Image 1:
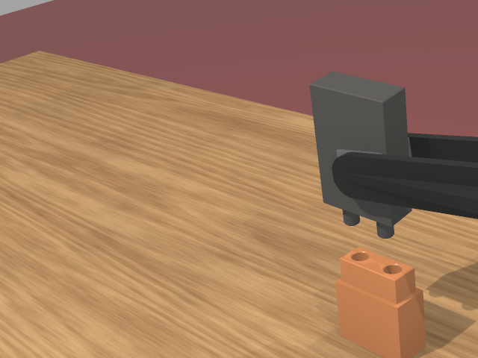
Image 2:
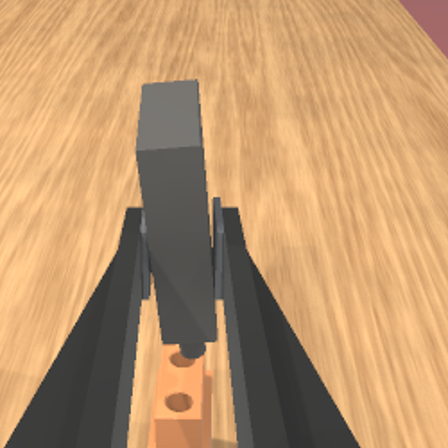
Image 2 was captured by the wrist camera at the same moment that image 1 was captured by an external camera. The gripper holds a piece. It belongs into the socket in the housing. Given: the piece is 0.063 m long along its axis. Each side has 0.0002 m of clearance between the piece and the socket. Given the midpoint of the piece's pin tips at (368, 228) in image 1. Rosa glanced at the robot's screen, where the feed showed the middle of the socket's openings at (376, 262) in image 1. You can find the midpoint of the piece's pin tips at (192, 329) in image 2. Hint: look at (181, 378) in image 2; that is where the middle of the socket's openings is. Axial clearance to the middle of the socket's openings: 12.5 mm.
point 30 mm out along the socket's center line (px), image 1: (370, 195)
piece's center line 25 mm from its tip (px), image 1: (363, 175)
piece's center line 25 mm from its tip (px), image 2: (184, 253)
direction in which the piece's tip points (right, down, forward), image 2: [0.09, 0.82, 0.56]
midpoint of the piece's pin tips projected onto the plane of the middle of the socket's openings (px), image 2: (192, 366)
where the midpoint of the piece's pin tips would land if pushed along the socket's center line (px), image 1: (370, 255)
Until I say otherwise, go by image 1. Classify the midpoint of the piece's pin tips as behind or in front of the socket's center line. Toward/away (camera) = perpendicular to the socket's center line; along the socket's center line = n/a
behind
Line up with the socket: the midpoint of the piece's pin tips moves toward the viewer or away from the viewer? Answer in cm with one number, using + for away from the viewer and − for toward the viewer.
-0.57
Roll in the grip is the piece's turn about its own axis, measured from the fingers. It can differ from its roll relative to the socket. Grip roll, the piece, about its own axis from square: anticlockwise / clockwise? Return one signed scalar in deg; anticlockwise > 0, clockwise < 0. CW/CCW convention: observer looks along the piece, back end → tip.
0
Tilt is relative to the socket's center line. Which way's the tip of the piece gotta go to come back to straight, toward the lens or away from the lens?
Toward
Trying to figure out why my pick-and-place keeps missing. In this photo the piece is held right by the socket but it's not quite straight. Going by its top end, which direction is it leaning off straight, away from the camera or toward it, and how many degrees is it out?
Toward the camera, 5°
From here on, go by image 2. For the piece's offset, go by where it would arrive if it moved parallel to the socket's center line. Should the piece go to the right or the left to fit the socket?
It should go to the left.
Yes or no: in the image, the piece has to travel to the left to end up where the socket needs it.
Yes
